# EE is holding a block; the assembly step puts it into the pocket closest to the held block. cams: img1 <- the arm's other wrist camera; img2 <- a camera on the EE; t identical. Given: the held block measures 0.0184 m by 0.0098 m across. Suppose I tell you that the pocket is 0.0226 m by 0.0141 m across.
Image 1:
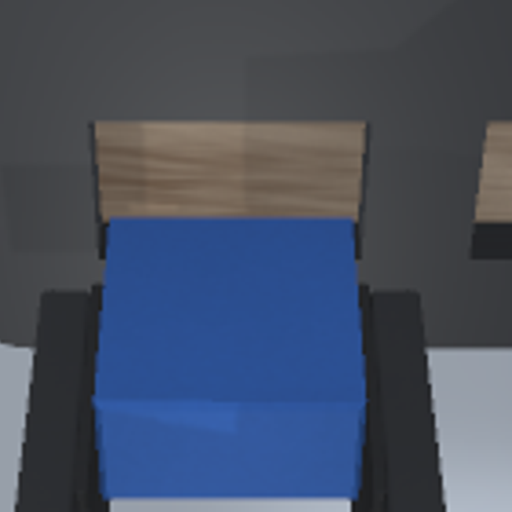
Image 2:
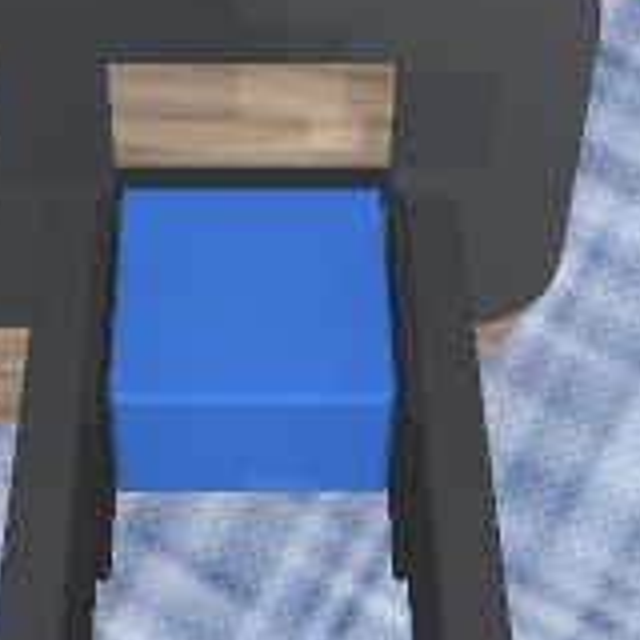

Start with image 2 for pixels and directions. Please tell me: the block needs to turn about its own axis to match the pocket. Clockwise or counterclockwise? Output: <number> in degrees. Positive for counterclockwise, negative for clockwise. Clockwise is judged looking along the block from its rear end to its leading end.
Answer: 0.0

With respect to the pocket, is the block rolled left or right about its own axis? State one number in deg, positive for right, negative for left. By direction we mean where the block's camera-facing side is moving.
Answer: 0.0

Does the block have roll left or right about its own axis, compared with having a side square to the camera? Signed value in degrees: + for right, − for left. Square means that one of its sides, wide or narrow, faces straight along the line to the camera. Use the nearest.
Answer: +0.1

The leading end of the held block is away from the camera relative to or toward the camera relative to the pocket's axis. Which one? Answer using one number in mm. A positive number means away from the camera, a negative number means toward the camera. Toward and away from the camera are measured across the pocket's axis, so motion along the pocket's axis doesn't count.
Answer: +1.0
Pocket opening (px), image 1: [229, 193]
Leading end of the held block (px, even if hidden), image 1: [230, 263]
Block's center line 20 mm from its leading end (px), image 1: [230, 448]
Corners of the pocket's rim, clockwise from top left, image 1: [88, 122], [371, 122], [361, 259], [98, 259]
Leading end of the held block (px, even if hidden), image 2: [251, 236]
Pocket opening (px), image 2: [252, 138]
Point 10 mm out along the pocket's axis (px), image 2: [252, 224]
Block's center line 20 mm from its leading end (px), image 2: [252, 439]
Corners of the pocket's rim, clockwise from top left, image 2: [101, 64], [403, 64], [392, 206], [112, 206]
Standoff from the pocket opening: 10.2 mm
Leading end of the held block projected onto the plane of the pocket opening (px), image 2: [251, 148]
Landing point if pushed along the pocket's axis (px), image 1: [230, 183]
